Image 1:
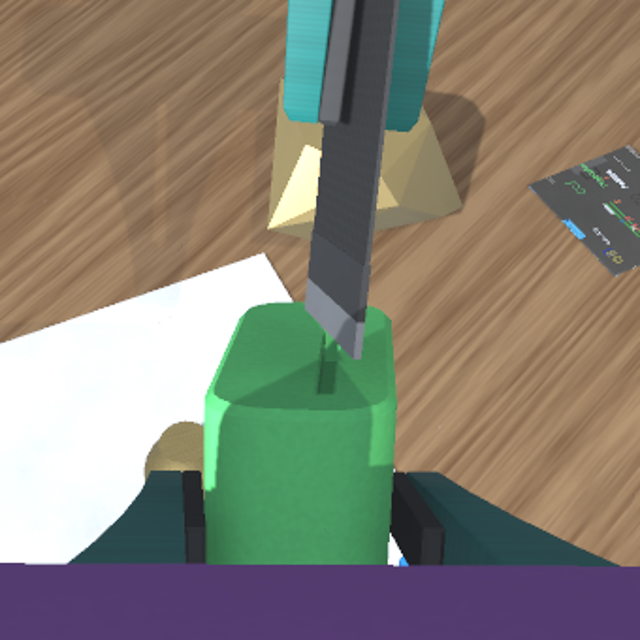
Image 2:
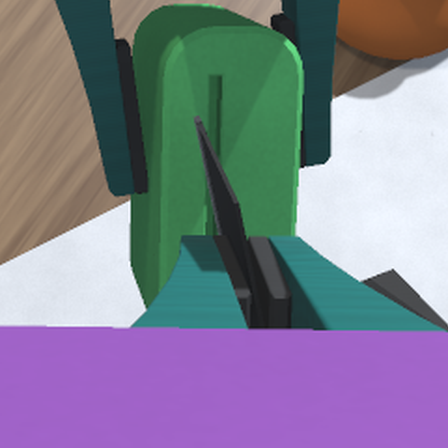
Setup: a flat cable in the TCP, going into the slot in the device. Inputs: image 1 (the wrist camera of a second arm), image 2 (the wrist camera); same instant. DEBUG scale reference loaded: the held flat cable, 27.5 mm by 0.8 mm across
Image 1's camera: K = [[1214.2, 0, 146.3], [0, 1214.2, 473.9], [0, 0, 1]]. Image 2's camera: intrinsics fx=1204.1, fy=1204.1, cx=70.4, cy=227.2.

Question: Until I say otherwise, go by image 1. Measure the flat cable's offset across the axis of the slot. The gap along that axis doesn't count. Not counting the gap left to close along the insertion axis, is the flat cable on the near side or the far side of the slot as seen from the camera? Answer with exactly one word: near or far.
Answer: far
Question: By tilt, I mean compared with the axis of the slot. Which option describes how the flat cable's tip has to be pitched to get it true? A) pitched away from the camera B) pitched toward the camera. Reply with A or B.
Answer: A
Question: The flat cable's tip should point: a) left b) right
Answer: b
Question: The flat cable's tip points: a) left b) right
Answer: a
